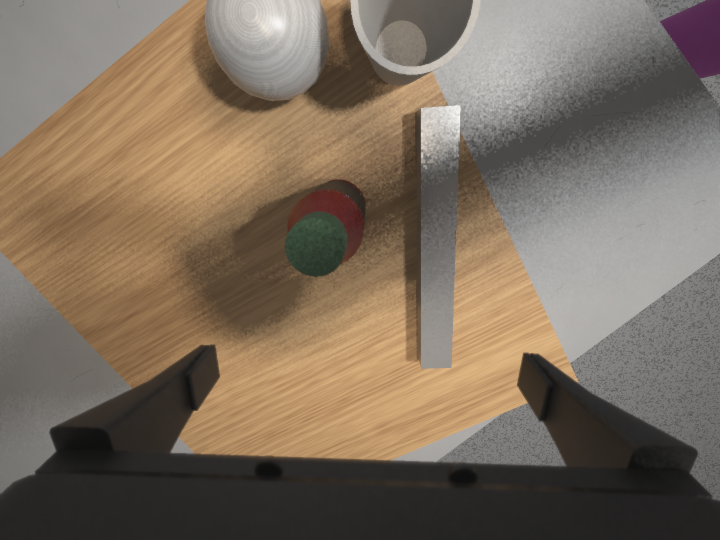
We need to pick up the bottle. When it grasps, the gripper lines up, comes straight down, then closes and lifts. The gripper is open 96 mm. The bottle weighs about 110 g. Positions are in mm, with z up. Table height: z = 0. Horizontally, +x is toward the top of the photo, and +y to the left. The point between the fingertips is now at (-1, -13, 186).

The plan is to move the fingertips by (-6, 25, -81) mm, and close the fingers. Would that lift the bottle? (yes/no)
no

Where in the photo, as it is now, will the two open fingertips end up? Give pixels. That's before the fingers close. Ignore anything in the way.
(238, 285) and (411, 288)
